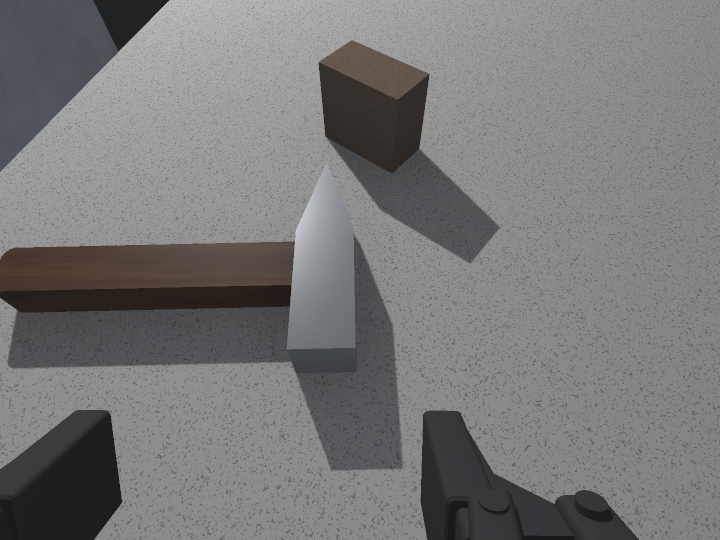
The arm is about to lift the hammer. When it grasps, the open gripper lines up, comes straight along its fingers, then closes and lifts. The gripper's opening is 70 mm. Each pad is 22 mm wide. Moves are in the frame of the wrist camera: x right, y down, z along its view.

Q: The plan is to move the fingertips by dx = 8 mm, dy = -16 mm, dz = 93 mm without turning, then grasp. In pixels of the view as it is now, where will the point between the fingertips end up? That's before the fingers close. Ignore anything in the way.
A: [331, 330]

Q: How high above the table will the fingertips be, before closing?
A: 31 mm

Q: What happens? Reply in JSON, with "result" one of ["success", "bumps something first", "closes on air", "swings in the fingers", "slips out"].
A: {"result": "swings in the fingers"}

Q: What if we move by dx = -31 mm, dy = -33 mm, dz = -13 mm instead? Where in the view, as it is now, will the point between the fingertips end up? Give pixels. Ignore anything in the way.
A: [102, 321]

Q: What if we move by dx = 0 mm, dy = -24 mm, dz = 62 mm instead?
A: [304, 322]

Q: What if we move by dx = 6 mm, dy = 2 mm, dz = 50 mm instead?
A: [316, 401]
